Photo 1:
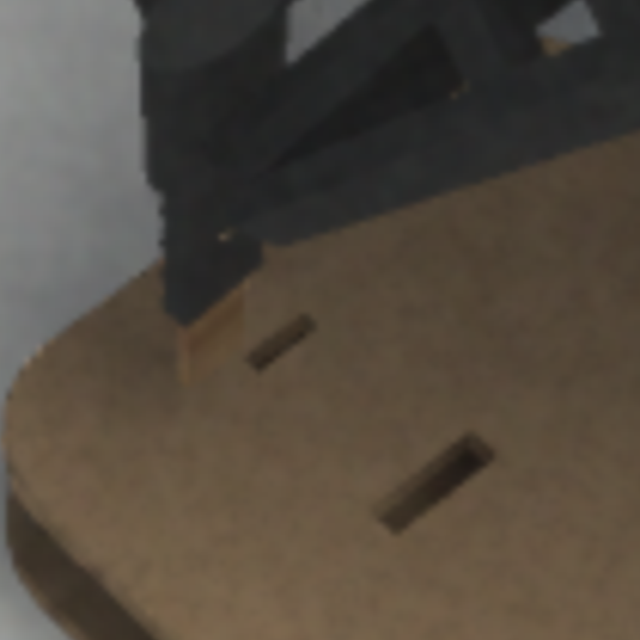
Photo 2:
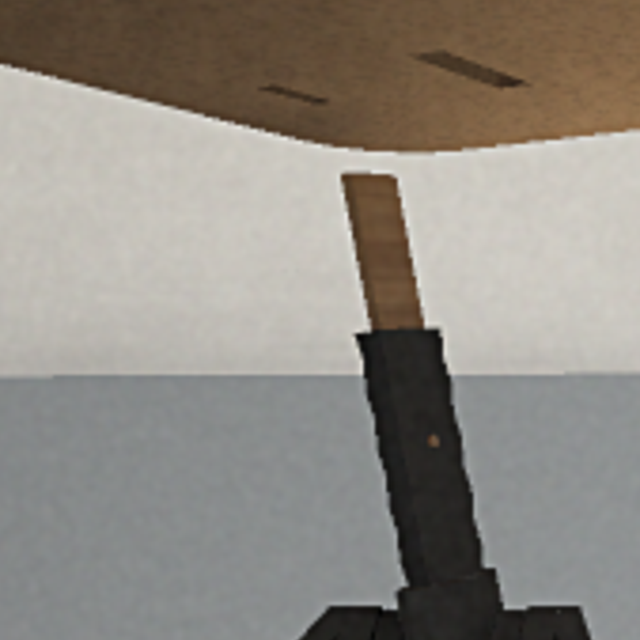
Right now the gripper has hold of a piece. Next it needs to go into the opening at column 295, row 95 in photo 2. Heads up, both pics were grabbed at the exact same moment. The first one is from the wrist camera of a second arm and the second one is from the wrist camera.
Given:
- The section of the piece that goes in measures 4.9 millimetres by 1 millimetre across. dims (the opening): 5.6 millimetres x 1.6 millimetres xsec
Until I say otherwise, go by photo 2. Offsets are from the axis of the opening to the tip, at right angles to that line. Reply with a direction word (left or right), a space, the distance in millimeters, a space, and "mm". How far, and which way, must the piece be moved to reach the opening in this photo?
left 5 mm
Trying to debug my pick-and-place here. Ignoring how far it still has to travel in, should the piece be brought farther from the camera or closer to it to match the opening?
Closer
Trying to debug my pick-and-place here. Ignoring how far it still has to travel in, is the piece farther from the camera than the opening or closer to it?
Farther
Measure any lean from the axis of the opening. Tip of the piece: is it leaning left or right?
Left.
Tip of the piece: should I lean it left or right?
Right.
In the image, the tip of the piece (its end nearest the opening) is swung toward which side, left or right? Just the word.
left
